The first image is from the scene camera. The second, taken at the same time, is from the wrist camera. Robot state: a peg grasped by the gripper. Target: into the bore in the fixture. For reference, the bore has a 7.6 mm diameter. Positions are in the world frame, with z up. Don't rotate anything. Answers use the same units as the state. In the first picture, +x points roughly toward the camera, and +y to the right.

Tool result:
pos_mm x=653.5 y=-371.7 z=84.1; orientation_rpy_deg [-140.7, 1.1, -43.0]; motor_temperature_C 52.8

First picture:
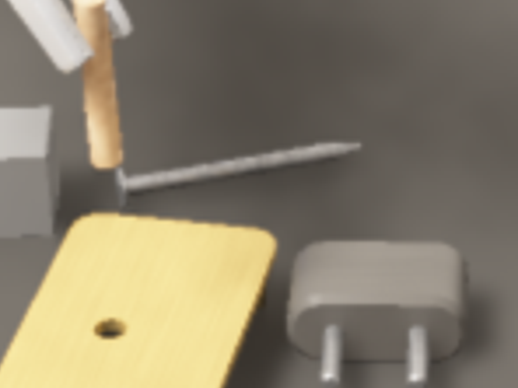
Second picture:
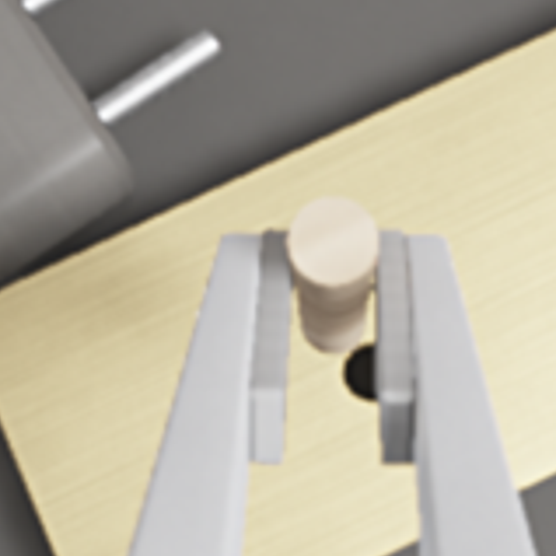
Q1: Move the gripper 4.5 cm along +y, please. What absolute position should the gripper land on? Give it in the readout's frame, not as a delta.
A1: x=653.5 y=-326.7 z=84.1
